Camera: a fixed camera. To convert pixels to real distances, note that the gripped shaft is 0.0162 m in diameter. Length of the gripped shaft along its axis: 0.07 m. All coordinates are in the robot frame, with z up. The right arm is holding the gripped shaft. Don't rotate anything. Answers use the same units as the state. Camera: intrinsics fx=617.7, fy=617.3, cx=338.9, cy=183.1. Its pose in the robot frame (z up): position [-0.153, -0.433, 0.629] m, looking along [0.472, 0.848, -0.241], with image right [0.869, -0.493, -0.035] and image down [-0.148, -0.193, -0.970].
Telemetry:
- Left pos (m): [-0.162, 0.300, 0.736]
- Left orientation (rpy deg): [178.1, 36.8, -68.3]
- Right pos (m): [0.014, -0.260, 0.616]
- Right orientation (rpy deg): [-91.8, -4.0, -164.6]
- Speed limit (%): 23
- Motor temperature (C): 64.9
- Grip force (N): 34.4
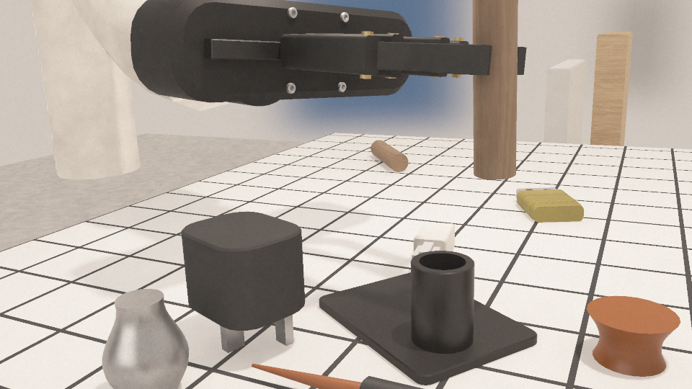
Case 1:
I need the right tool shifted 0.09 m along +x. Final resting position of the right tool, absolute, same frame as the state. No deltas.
[0.104, -0.260, 0.616]

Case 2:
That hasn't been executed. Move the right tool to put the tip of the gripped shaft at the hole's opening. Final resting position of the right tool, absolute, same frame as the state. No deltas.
[-0.018, -0.268, 0.589]

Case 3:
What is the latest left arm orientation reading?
[178.1, 36.8, -68.3]
